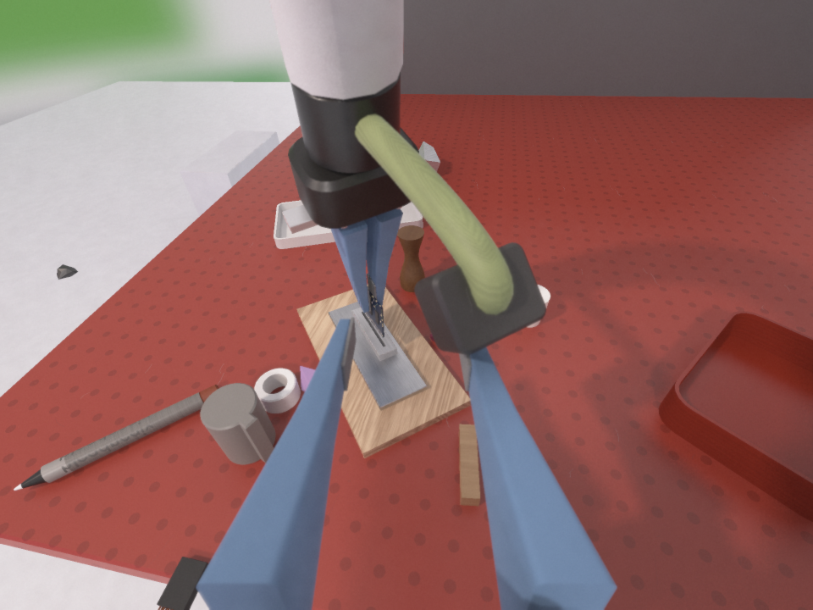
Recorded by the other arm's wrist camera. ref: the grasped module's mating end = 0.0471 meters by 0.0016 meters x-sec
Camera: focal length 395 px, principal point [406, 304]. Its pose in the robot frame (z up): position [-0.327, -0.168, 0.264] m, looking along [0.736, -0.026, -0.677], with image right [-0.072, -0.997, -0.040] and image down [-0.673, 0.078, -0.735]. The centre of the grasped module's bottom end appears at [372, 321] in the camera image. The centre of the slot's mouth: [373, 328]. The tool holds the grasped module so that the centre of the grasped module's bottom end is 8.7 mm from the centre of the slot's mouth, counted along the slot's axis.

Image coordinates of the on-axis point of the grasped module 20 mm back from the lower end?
[370, 302]

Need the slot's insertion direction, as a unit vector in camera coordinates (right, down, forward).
[0.04, 0.74, 0.68]

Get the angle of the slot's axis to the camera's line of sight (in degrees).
45

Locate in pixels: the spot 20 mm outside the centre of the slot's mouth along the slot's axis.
[370, 311]

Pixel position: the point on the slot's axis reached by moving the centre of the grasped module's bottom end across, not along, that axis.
[372, 321]

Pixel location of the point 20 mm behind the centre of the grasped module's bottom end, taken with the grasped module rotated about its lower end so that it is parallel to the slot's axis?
[369, 304]

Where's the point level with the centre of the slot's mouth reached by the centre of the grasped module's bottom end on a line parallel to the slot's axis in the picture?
[373, 328]

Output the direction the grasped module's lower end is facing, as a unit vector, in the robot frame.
[-0.11, 0.04, -0.99]

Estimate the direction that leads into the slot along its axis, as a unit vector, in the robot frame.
[0.00, 0.00, -1.00]

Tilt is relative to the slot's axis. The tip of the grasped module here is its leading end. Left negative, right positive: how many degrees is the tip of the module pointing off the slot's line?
-3°

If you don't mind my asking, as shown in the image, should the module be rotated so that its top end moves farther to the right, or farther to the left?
Its top end should move 3° farther to the left.

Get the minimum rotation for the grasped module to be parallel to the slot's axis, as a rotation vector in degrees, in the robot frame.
[-2, -6, 0]

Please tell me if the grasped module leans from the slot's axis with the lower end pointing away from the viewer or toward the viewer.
toward

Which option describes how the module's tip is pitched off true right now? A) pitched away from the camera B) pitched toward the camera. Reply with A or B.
B
